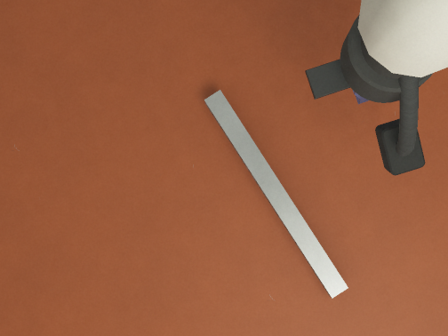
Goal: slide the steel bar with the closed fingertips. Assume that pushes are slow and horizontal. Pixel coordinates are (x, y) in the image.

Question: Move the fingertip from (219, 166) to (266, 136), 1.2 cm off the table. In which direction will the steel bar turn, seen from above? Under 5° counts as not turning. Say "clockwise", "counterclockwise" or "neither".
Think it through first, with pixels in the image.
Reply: In the image, it goes mostly right.
The center of mass is at (275, 194).
The push's line passes above the center of mass.
Pushing right, above the center of mass, turns it clockwise.
Answer: clockwise
